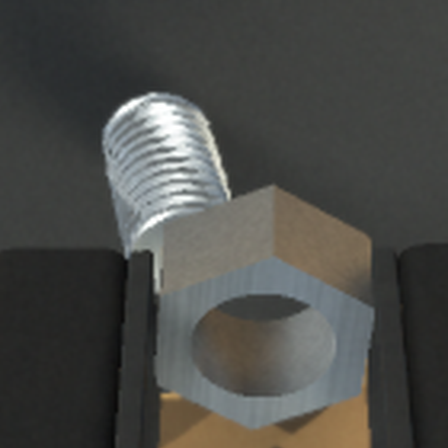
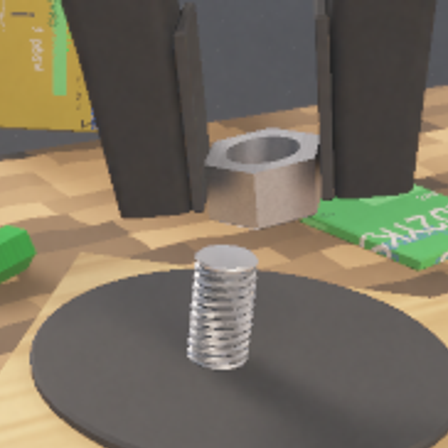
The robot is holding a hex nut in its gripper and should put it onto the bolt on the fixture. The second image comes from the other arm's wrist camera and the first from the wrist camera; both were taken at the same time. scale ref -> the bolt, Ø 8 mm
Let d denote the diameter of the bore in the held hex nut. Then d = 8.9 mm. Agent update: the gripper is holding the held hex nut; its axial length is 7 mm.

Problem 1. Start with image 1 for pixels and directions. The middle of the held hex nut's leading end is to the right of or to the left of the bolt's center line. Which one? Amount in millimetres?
4.5 mm right

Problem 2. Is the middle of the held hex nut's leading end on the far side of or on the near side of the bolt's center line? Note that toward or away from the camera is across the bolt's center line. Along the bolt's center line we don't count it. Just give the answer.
Near side

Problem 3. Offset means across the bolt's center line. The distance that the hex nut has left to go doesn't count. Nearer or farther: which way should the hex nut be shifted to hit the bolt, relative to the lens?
Farther

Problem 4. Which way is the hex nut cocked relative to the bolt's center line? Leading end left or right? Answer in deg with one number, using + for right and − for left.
10.6

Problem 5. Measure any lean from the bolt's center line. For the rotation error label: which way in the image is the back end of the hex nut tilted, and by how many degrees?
Left, 10.6°
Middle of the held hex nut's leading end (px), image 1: [261, 271]
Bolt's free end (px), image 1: [185, 255]
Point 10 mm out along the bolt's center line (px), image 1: [210, 356]
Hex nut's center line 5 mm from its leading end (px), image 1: [262, 326]
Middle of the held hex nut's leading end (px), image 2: [266, 206]
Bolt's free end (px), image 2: [227, 256]
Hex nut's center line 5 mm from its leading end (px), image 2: [263, 165]
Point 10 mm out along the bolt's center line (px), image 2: [234, 174]
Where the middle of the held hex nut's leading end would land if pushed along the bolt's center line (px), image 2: [261, 251]
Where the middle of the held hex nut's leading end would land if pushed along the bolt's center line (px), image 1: [245, 215]

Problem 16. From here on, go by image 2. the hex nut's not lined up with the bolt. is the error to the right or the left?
to the right
